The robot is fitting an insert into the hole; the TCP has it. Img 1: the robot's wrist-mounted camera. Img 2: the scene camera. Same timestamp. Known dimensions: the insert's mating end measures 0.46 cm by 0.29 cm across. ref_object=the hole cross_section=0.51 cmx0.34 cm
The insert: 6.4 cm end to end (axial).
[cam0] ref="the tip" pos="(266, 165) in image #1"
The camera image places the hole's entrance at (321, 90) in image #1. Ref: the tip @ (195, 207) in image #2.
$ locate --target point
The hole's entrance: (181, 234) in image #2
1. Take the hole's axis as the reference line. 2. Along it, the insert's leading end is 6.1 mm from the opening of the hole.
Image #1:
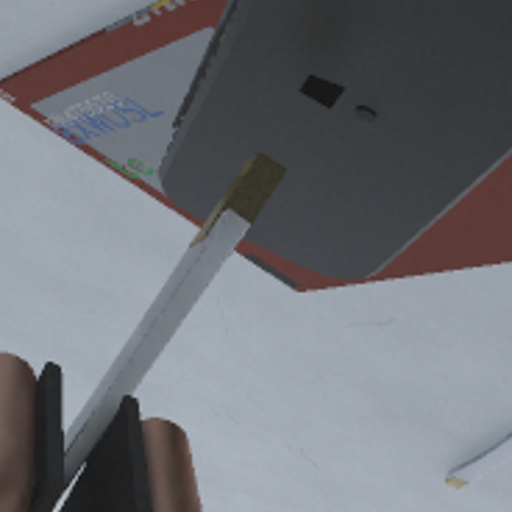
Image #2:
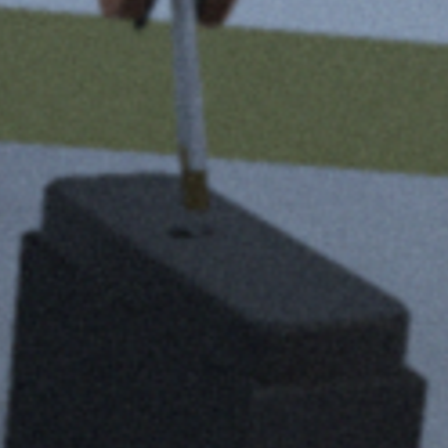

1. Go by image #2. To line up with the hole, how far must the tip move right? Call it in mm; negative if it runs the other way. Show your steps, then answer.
Tip at (195, 207), hole at (181, 234)
Gap along the axis ≈ 6.1 mm
Pushed straight in, it lands at (192, 246)
Its miss has a component of 11.6 px right
Scale that way ≈ 6.71 px/mm
Offset = 11.6 / 6.71 = 1.7 mm
=> -1.7
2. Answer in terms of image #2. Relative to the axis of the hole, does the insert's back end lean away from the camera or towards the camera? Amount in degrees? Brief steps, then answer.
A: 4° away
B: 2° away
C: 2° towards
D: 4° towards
If it were straight, the insert would be seen about 74° from end-on
It's seen about 70° from end-on
Its back end leans 74 - 70 = 4° towards the camera, so its tip points away from the camera
=> D
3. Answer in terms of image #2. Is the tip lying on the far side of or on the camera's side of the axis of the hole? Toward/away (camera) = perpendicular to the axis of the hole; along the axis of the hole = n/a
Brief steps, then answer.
Image #2: tip at (195, 207), hole at (181, 234)
Image #1: tip at (266, 165), hole at (321, 90)
Let g be the gap along the axis, d the offset away from image #2's camera, and s the offset to the right in image #2
s ≈ 1.7 mm
In image #2 it looks 4.2 mm out along the axis: 0.96 g + 0.28 d = 4.2
In image #1 it looks 8.2 mm out along the axis: 0.89 g - 0.38 d + 0.26 s = 8.2
Solving: g = 6.1 mm, d = -6.0 mm
=> Camera's side
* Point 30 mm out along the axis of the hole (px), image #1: (195, 393)
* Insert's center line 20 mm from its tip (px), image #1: (148, 340)
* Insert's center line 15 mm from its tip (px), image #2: (189, 110)
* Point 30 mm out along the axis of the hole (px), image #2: (199, 39)
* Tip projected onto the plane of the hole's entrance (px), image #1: (289, 109)
